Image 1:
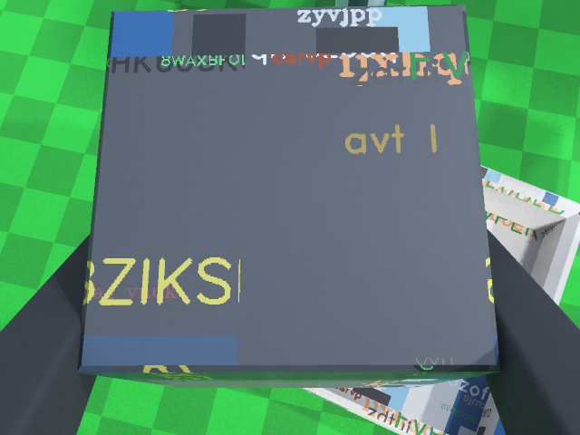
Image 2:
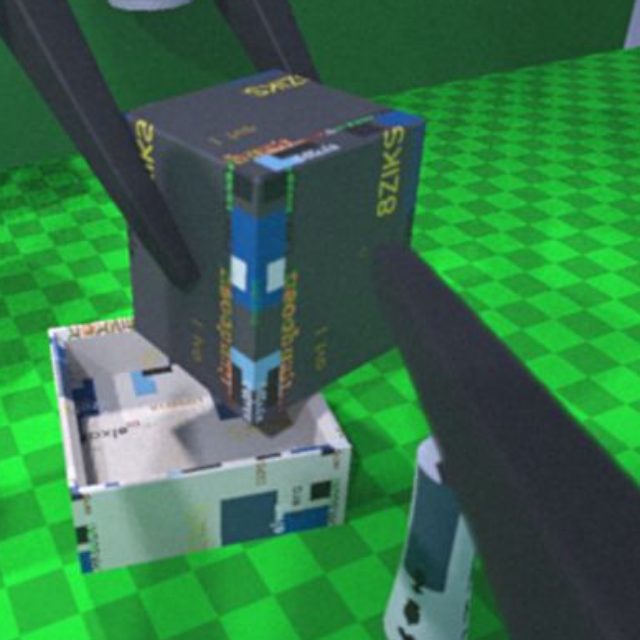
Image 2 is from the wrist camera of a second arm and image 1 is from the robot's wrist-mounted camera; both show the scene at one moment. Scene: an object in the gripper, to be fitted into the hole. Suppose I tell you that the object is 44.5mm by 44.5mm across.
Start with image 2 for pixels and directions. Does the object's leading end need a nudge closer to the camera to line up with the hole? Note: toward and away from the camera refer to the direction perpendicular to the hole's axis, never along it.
yes

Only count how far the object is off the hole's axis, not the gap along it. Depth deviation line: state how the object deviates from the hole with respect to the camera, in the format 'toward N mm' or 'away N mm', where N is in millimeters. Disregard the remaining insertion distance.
away 14 mm

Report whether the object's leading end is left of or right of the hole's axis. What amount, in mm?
right, 18 mm

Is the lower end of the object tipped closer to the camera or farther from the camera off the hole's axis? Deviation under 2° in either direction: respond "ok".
ok

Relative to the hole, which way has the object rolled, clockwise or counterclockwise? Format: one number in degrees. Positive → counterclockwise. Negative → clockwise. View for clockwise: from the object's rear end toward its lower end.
24
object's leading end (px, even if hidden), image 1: (296, 273)
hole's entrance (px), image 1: (411, 276)
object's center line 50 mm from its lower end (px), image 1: (288, 191)
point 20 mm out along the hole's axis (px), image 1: (429, 253)
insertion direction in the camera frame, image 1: [0.03, 0.29, 0.96]
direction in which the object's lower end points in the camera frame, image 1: [0.03, 0.29, 0.96]
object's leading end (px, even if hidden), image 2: (262, 340)
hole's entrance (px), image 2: (183, 380)
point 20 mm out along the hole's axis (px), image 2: (181, 307)
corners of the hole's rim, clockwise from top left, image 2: (63, 334), (257, 305), (329, 436), (85, 479)
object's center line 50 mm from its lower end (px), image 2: (267, 146)
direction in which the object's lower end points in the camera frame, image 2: [0.03, 0.86, 0.51]
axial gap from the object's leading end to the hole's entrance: 1 mm
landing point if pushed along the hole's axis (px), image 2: (262, 344)
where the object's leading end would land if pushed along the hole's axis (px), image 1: (296, 274)
